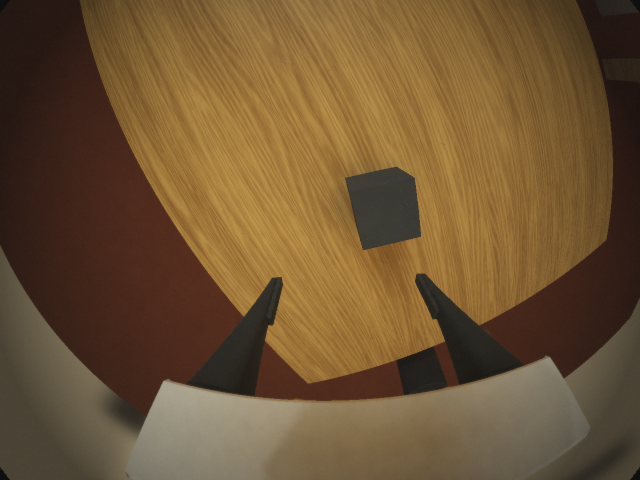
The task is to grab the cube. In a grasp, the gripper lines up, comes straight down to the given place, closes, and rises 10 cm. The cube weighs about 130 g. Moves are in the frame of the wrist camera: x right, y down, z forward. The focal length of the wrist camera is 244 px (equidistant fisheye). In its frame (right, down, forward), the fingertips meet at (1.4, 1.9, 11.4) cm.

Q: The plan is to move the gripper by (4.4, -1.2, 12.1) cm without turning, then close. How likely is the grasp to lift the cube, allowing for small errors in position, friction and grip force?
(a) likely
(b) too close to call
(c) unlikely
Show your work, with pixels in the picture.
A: Open fingertips: (346, 247) and (410, 246)
Their height above the table: 2.2 cm
Way in: clear.
Between the pads: nothing. They close 1.1 cm to the side of it.
Answer: c
